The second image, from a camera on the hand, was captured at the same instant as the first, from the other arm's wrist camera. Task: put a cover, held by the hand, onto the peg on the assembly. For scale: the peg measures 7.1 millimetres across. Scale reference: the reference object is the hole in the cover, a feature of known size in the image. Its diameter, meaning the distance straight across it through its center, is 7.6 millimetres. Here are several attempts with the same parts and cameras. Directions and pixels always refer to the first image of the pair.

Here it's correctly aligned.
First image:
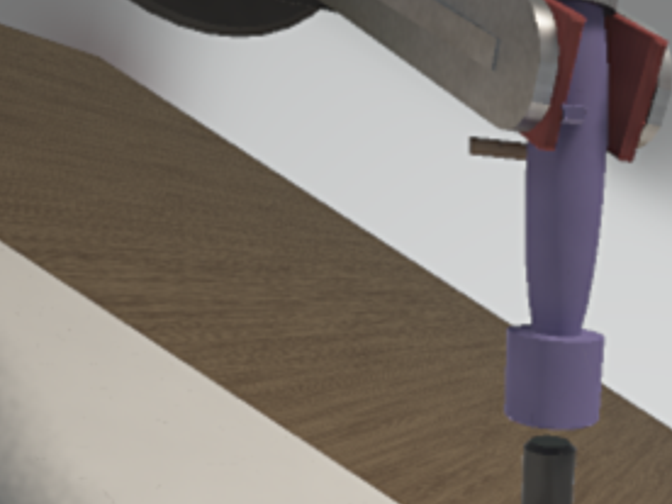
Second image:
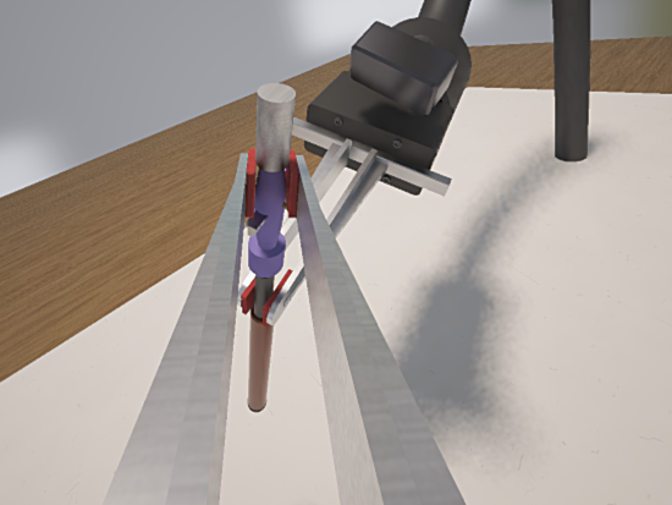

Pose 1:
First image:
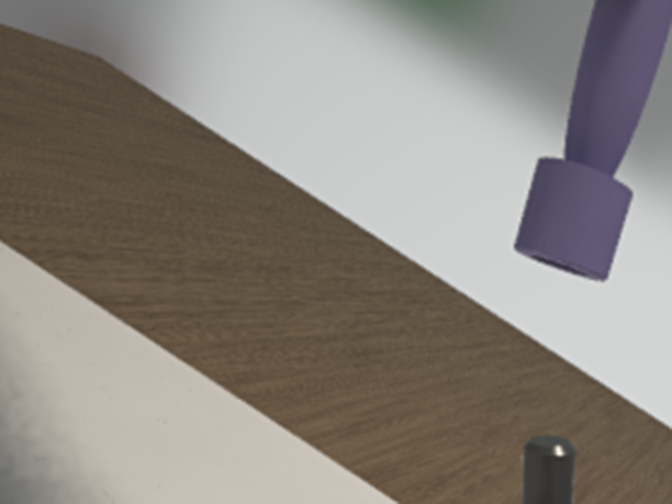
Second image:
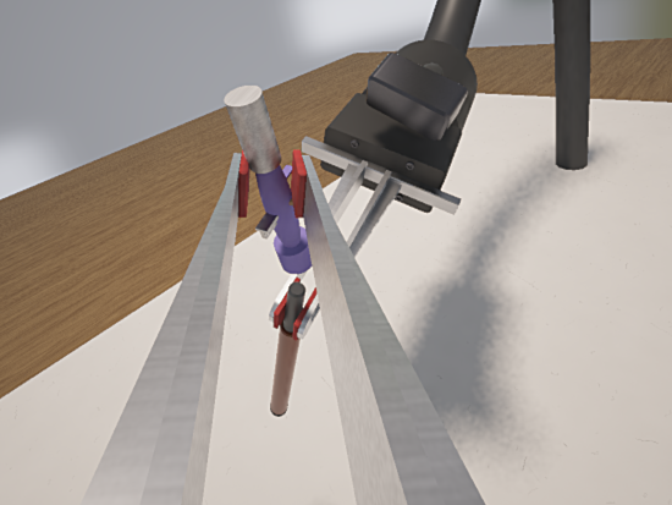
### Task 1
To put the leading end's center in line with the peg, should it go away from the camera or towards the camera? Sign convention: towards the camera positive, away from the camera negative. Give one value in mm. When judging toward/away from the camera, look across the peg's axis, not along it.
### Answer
3

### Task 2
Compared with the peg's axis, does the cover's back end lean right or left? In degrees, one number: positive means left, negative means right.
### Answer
-13
